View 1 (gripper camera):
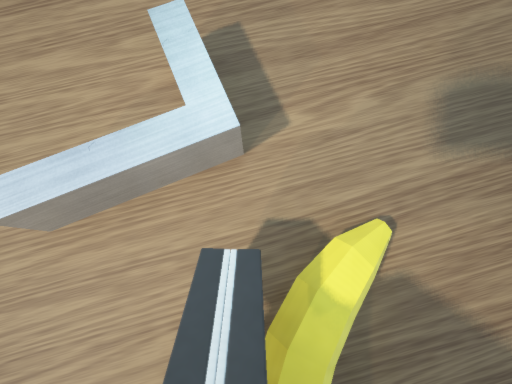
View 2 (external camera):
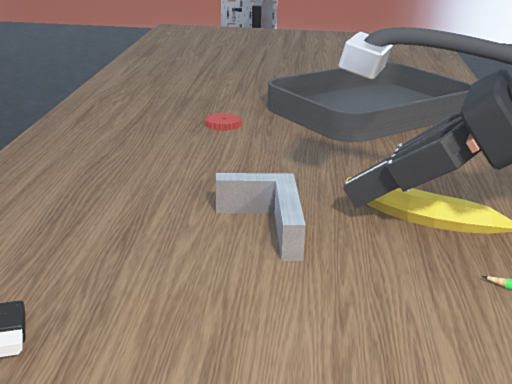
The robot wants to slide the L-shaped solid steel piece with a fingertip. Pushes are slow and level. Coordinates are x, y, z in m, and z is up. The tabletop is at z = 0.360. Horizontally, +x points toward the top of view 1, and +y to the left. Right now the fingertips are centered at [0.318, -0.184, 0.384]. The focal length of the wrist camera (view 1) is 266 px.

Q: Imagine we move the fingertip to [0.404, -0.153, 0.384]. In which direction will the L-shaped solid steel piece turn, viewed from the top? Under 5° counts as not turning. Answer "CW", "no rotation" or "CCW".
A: CCW

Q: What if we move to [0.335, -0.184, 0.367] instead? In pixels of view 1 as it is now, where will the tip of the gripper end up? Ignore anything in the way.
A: [236, 228]
